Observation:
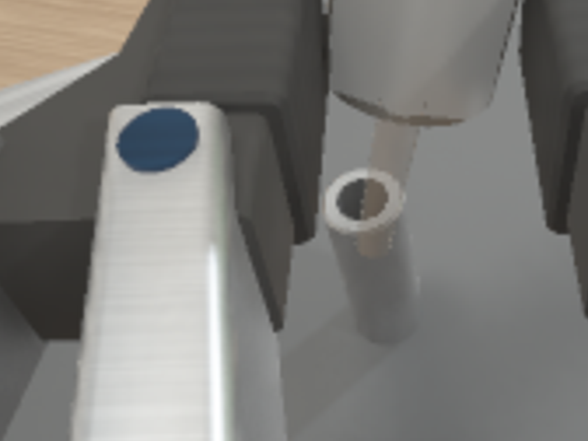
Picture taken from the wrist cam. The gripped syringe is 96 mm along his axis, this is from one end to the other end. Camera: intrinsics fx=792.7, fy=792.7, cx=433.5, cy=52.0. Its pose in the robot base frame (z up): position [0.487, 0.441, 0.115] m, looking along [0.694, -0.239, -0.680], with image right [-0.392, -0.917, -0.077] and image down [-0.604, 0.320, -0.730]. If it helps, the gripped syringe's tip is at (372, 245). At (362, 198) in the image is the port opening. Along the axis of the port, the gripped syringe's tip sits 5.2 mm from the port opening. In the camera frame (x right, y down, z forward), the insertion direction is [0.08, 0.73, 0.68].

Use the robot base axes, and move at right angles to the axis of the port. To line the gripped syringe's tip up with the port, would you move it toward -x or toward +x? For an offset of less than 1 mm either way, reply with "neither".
+x
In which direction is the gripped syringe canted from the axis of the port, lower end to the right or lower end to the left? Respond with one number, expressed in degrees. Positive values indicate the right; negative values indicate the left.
-18
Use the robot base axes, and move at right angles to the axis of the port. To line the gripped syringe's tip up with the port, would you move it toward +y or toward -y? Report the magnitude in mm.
-y, 1.6 mm
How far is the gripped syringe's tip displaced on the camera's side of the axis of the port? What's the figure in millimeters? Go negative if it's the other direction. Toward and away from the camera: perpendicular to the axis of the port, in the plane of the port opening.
10.2
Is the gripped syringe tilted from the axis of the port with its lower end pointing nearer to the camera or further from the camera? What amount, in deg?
Nearer, 10 degrees
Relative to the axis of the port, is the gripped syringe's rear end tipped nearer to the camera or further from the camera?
Further
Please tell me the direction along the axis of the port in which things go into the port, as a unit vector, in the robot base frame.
[0.00, 0.00, -1.00]
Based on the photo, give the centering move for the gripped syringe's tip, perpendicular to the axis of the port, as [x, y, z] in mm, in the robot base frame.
[10.1, -1.6, 0.0]
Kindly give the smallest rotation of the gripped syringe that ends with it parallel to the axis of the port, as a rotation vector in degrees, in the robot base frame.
[-20, -7, 0]
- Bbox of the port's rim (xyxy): [336, 178, 388, 220]
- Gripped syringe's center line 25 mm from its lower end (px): (416, 33)
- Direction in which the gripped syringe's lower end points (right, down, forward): [-0.19, 0.86, 0.47]
